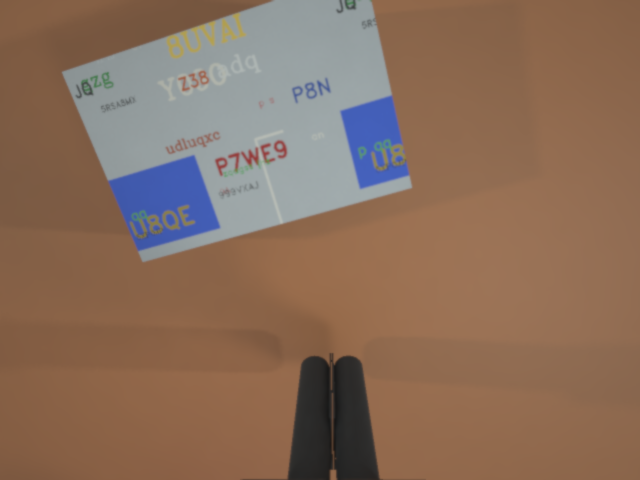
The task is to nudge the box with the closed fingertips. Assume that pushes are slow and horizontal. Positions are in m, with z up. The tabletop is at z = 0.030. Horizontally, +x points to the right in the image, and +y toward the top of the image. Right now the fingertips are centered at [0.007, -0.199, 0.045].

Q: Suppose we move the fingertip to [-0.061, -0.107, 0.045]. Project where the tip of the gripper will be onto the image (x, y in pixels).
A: [151, 157]

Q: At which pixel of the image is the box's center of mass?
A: [253, 134]

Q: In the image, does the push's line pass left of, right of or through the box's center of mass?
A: Left of it

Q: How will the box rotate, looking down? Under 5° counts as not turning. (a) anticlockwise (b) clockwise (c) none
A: b

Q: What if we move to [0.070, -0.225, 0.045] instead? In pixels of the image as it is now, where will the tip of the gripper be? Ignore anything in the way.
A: [469, 427]

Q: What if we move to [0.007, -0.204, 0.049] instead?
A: [331, 392]

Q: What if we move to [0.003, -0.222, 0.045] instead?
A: [322, 419]

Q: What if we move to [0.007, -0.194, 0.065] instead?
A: [332, 395]
